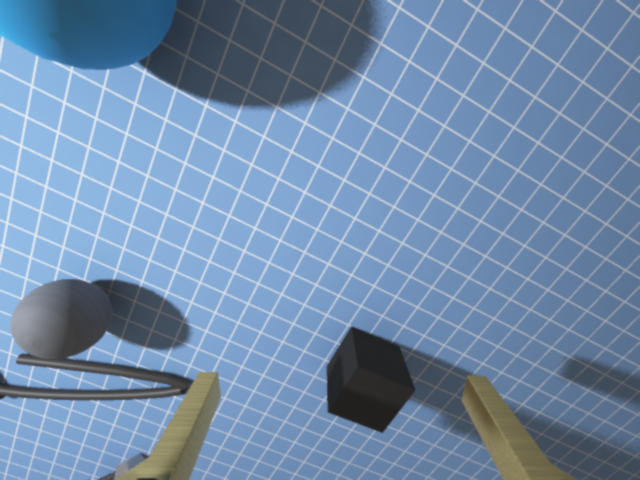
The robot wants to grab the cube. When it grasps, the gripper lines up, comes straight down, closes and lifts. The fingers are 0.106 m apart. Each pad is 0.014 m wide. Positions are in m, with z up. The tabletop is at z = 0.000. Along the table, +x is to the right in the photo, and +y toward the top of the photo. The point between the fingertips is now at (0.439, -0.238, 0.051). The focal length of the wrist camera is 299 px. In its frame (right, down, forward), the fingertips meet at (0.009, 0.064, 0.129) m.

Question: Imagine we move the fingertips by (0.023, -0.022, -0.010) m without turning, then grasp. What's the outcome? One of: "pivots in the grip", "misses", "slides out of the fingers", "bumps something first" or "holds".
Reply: misses

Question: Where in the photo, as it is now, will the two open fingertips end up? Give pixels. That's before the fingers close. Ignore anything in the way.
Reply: (277, 403) and (494, 406)

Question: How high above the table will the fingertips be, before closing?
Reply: 0.040 m

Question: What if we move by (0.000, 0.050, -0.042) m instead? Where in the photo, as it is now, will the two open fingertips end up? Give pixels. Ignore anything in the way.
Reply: (235, 243) and (442, 246)

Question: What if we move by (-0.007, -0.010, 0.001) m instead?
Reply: (205, 403) and (445, 407)

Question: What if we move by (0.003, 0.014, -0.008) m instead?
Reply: (229, 347) and (468, 350)

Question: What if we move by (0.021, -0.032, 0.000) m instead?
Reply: (271, 439) and (497, 442)
